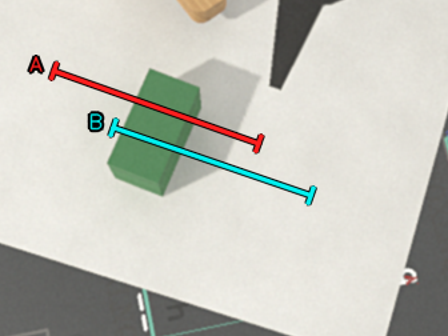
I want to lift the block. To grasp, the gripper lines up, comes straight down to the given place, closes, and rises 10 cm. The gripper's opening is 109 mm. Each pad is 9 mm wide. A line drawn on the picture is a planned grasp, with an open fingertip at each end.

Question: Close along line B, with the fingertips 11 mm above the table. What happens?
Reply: It's held firmly, and lifts cleanly.
